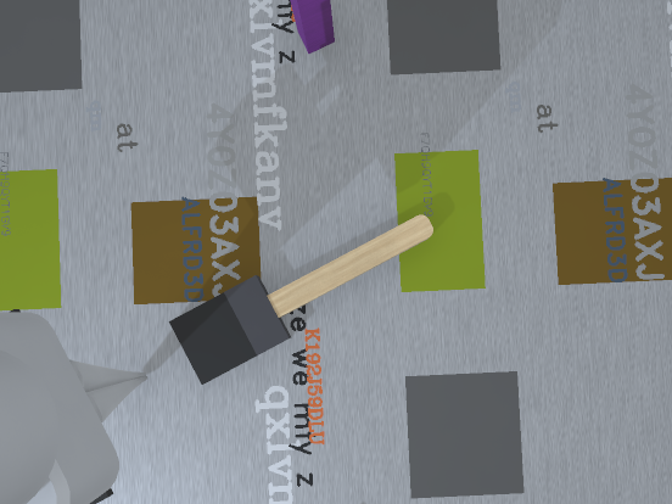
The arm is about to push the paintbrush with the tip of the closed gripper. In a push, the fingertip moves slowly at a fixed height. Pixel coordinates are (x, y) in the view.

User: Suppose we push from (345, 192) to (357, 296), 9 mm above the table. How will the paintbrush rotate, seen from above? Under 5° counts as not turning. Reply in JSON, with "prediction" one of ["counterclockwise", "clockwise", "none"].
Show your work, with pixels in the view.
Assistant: In the view, it goes mostly down.
The center of mass is at (280, 303).
The push's line passes right of the center of mass.
Pushing down, right of the center of mass, turns it clockwise.
Answer: {"prediction": "clockwise"}
